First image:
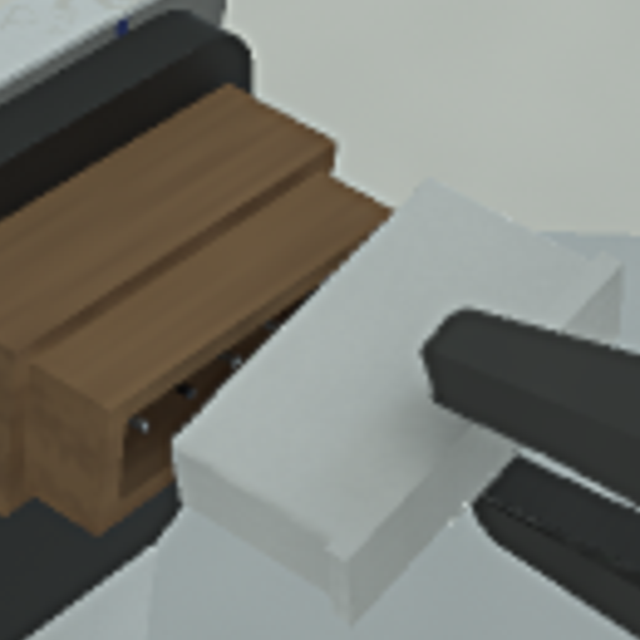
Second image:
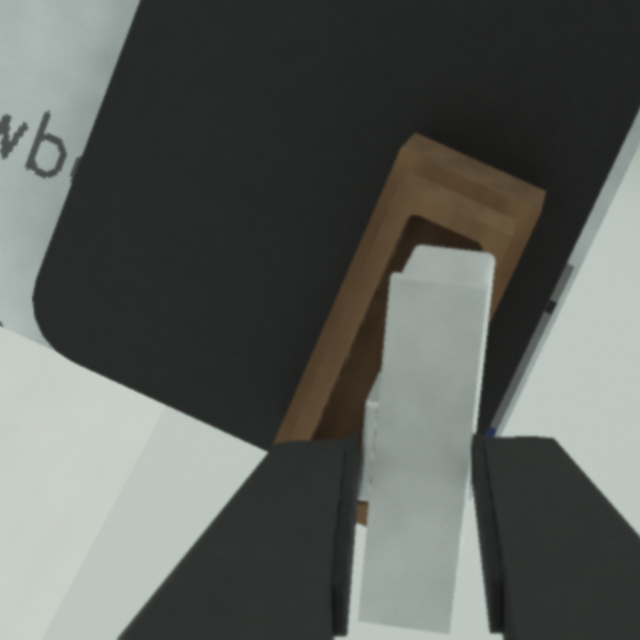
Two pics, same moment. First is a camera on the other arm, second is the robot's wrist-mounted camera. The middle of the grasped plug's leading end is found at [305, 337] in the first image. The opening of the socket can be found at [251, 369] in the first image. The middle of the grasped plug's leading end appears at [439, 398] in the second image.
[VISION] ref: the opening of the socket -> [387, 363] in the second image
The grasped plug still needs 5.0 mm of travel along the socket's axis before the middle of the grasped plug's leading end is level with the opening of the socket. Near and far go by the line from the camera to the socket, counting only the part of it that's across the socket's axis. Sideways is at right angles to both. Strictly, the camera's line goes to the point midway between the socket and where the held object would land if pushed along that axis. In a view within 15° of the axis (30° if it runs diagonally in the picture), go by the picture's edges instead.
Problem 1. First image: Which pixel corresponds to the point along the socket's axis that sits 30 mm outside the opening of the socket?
[549, 545]
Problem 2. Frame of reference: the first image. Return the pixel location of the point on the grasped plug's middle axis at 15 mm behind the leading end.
[455, 424]
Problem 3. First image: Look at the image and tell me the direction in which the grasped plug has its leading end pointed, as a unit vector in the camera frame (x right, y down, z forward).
[-0.74, -0.51, 0.44]
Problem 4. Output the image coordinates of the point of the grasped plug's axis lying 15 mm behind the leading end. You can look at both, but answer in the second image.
[424, 448]
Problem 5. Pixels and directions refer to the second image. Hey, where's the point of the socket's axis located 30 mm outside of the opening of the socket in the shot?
[337, 463]
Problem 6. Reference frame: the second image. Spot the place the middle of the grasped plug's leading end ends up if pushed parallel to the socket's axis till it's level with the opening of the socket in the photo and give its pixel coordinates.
[444, 384]
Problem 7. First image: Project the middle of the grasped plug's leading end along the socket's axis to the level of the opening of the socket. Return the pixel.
[257, 309]
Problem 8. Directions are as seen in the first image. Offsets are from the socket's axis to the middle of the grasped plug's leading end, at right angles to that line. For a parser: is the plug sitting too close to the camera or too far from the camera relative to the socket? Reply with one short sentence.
It is too close to the camera.
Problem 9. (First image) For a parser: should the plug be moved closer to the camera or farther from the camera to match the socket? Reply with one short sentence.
It should be moved farther from the camera.
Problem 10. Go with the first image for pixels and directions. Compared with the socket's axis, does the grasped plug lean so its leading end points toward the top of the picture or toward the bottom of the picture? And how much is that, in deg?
0°
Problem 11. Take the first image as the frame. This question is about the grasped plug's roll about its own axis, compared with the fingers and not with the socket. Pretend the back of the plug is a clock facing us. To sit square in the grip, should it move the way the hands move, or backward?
It should move backward, 7°.
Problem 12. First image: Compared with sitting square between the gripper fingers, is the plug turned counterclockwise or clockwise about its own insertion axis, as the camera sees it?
Clockwise
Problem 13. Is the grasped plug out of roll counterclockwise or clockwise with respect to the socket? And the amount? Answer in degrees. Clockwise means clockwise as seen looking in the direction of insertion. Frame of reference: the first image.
Counterclockwise, 18°
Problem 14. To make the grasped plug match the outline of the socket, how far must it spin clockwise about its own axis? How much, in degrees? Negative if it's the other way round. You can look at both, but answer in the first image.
18
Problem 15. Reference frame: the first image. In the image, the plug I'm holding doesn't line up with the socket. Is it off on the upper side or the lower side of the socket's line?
upper
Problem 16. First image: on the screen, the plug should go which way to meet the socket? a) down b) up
a
